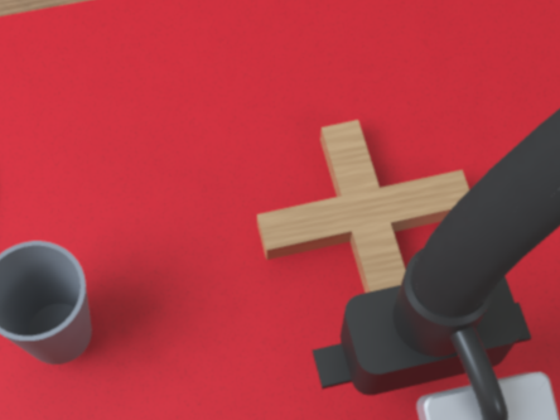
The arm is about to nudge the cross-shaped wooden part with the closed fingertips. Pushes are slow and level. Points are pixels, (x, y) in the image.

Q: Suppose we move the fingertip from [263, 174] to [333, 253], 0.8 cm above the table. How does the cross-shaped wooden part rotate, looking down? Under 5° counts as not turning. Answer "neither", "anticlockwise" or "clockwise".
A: anticlockwise
